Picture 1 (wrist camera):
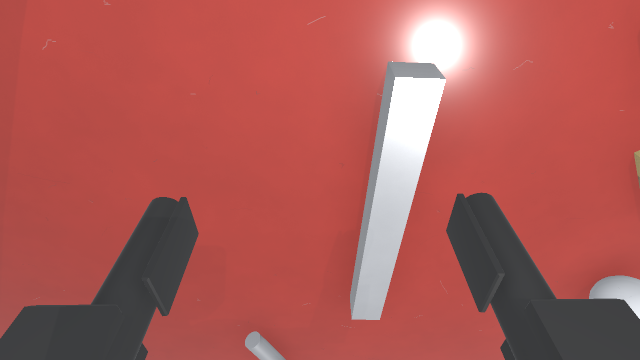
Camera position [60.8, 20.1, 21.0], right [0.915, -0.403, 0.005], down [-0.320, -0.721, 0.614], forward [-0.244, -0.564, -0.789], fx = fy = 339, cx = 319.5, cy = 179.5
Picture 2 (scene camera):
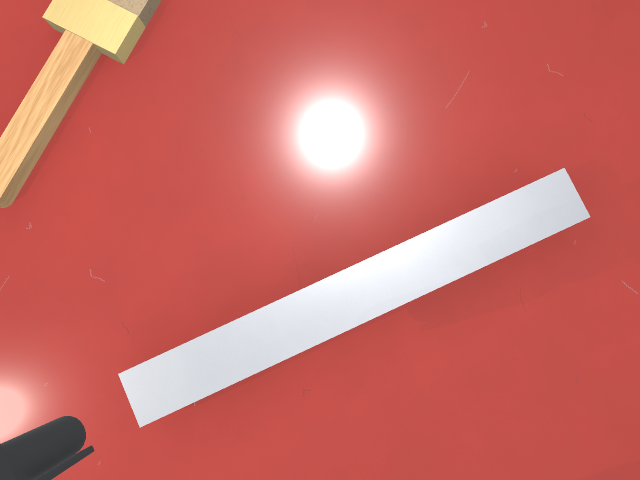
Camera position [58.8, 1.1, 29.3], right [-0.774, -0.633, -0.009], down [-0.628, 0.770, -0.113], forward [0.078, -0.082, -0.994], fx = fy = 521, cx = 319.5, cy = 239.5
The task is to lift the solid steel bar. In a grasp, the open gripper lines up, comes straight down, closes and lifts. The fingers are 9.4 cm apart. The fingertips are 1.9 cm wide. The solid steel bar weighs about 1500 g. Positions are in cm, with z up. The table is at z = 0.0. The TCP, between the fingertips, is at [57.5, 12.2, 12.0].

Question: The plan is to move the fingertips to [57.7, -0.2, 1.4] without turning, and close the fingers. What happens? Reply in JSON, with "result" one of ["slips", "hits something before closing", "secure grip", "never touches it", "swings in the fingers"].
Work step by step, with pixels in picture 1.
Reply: Open fingertips: [325, 224] and [441, 222]
Their height above the table: 1.4 cm
Way in: clear.
The fingers overlap it by 1.1 cm from their tips.
Width at the pads: 2.9 cm
Once gripped, the pads press on it head-on.
Weight: about 1500 g
Center of mass: [382, 222], 0.1 cm horizontally from the middle of where it's gripped
The pads can hold that.
Answer: {"result": "secure grip"}

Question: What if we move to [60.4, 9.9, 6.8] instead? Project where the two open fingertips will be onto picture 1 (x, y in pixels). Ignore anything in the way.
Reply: [297, 155] and [484, 153]

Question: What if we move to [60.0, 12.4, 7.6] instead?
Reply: [264, 125] and [476, 122]

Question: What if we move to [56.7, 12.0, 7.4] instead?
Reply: [210, 154] and [405, 151]

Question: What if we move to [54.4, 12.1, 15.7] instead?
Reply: [76, 331] and [385, 327]

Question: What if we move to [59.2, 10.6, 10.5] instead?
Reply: [261, 201] and [488, 198]

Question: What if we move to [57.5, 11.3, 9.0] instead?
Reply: [224, 180] and [433, 177]

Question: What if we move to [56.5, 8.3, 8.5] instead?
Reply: [243, 222] and [424, 220]

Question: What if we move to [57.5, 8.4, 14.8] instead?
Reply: [235, 337] and [493, 334]
